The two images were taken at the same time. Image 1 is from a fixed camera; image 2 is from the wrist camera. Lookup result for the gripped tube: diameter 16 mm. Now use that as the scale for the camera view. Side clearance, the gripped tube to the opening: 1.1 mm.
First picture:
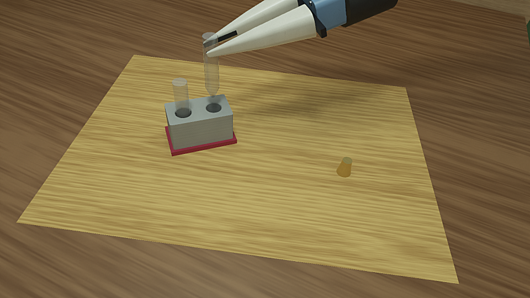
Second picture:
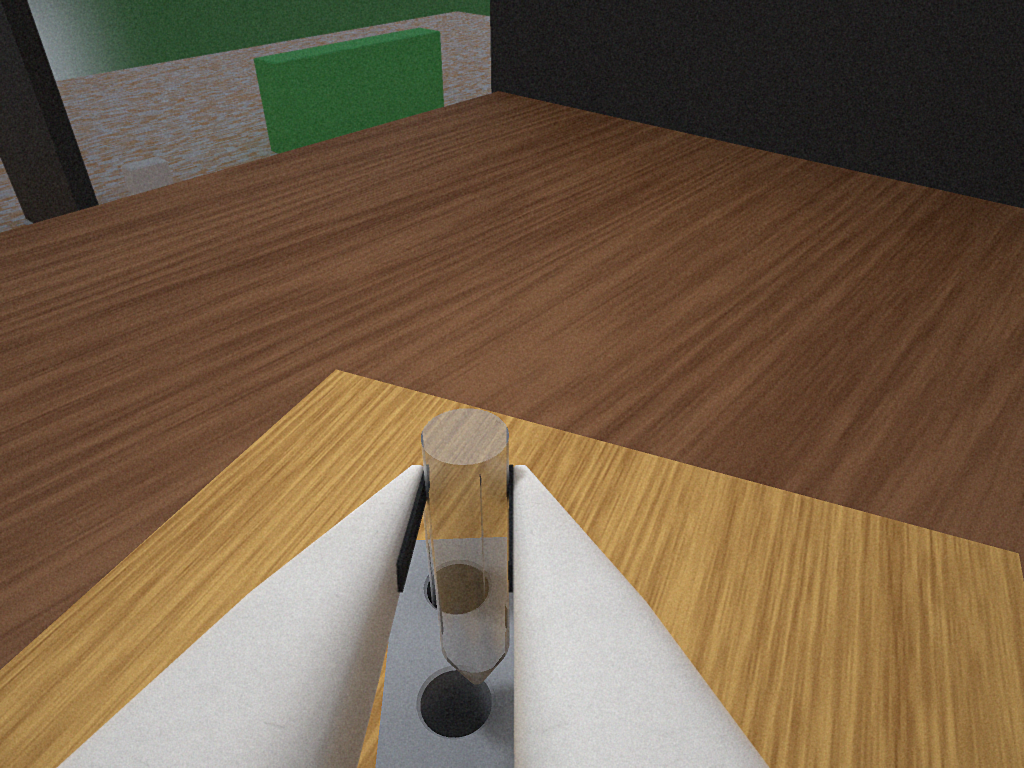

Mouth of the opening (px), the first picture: (213, 107)
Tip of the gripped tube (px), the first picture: (212, 96)
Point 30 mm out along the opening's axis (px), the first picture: (212, 86)
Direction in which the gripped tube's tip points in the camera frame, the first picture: [-0.06, 0.69, 0.72]
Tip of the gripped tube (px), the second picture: (476, 677)
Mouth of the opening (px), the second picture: (456, 700)
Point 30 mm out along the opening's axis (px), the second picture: (450, 627)
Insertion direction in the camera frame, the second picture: [0.00, 0.81, 0.58]
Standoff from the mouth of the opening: 11.3 mm
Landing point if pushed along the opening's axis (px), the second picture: (478, 702)
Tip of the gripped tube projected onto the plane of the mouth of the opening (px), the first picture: (213, 104)

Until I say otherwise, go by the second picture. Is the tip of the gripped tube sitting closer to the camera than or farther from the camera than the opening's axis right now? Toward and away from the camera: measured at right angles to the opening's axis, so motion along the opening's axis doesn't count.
Closer

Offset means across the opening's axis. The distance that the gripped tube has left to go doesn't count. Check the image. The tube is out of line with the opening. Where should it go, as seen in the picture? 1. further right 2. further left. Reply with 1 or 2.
2

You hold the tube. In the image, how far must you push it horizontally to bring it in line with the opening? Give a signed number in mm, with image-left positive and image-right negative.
+5.5 mm

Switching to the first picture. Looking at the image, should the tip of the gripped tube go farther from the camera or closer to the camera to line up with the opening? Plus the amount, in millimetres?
Closer, 5.6 mm

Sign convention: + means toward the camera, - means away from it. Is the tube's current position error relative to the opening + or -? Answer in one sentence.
The error is -.

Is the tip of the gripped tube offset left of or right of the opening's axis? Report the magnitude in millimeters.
Left, 0.4 mm
